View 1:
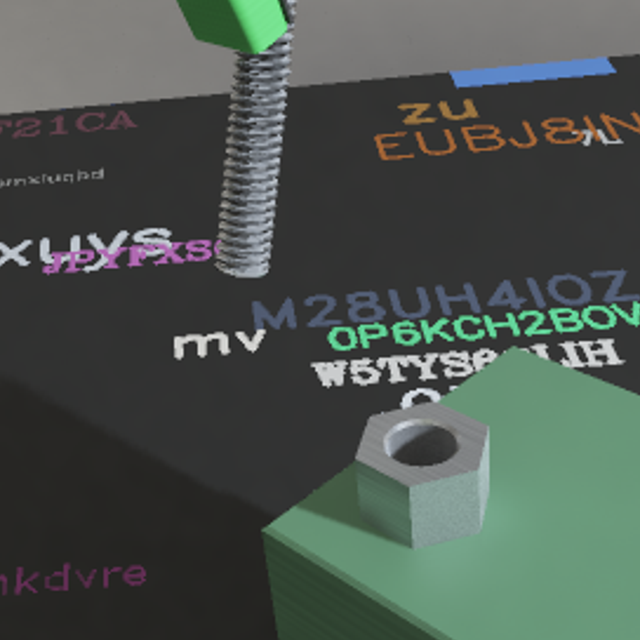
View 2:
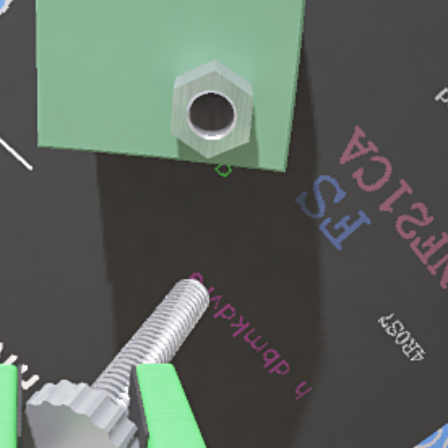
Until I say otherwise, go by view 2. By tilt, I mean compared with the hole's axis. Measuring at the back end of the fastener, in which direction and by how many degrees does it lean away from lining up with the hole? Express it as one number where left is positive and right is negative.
+17°
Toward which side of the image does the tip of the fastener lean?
Right
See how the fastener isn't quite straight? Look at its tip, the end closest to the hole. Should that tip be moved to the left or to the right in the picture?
Left
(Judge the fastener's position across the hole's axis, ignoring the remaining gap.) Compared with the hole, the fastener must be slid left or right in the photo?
Right
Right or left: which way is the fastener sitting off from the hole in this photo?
left
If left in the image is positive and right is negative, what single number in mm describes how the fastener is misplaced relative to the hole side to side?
+1 mm
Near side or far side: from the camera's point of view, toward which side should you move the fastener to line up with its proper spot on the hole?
Near side
